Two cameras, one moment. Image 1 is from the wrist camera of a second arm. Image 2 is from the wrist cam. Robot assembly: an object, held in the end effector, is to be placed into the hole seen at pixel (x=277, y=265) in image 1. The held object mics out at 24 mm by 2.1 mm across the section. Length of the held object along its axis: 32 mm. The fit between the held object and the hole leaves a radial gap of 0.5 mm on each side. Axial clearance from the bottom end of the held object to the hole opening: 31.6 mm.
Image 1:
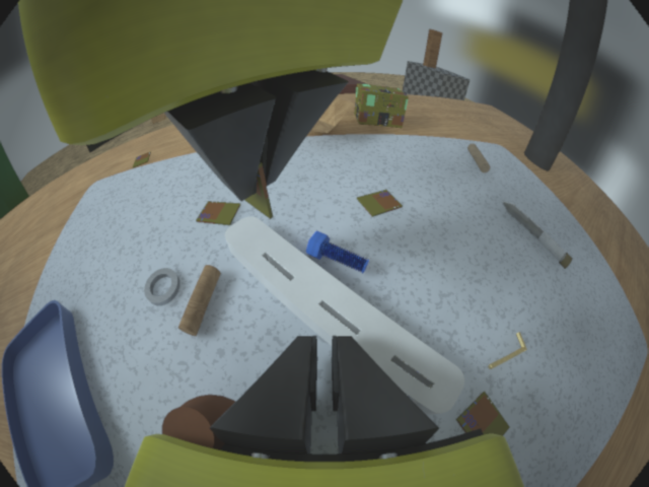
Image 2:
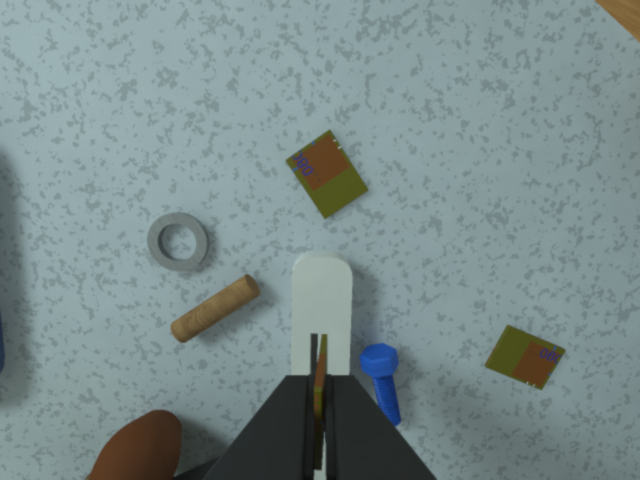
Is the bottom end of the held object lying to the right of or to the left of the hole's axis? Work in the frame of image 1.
left
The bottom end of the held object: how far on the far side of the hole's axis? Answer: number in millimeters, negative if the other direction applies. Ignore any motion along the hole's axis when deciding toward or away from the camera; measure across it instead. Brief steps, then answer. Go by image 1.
Image 1: leading end at (257, 207), hole at (277, 265)
Image 2: leading end at (324, 365), hole at (314, 359)
Let g be the gap along the axis, d the offset away from image 1's camera, and s the offset to the right in image 1
s ≈ -4.6 mm
In image 1 it looks 31.2 mm out along the axis: 0.59 g + 0.81 d + 0.02 s = 31.2
In image 2 it looks 1.8 mm out along the axis: 0.5 g - 0.75 d + 0.43 s = 1.8
Solving: g = 31.3 mm, d = 15.8 mm
Answer: 15.8
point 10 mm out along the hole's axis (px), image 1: (275, 255)
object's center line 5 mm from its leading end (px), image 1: (255, 200)
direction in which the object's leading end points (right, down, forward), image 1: [0.00, 0.60, 0.80]
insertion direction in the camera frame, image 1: [-0.04, 0.65, 0.76]
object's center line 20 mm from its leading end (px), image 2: (320, 401)
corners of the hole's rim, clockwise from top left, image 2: (310, 333), (317, 334), (317, 384), (310, 384)
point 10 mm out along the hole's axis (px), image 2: (313, 371)
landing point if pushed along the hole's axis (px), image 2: (323, 327)
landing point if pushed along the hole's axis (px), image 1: (265, 246)
